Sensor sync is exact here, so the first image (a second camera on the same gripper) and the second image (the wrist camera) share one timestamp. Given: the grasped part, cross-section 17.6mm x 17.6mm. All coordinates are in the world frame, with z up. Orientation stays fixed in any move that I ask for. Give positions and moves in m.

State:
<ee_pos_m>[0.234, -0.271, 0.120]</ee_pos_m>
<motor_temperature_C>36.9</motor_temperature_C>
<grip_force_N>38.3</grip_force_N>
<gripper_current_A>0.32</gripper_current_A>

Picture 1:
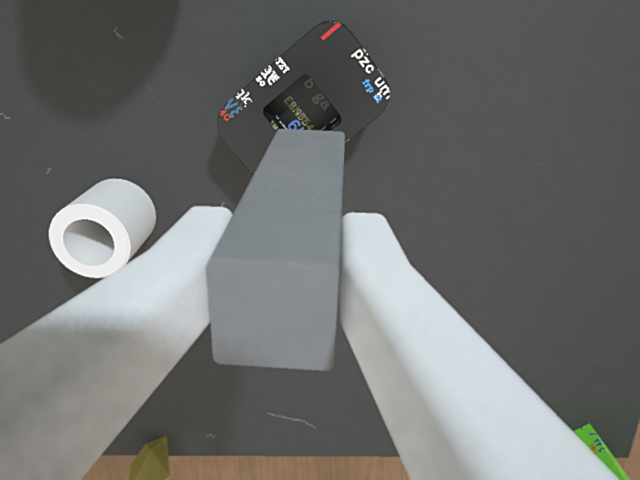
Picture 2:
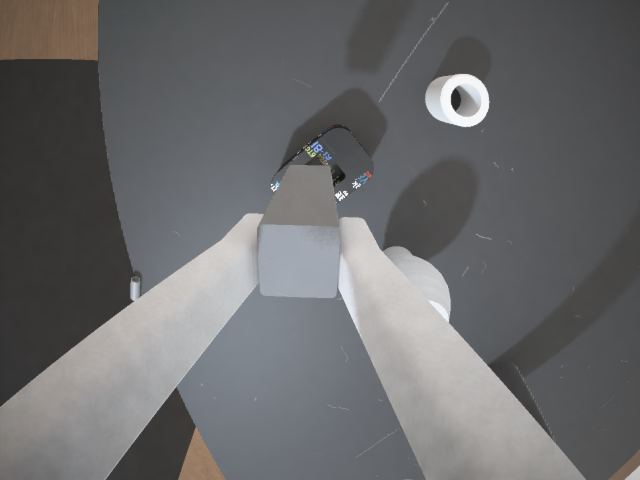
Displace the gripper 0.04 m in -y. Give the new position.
[0.234, -0.311, 0.120]
